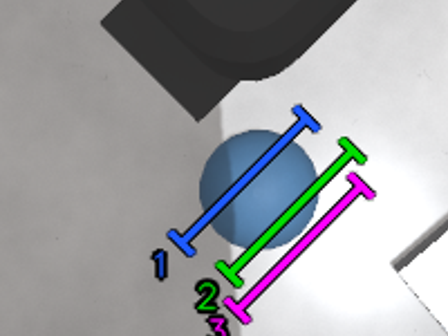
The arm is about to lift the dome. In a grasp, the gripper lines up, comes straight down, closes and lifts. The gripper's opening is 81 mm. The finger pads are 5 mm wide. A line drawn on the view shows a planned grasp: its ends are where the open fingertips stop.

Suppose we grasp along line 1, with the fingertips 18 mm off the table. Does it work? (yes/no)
no
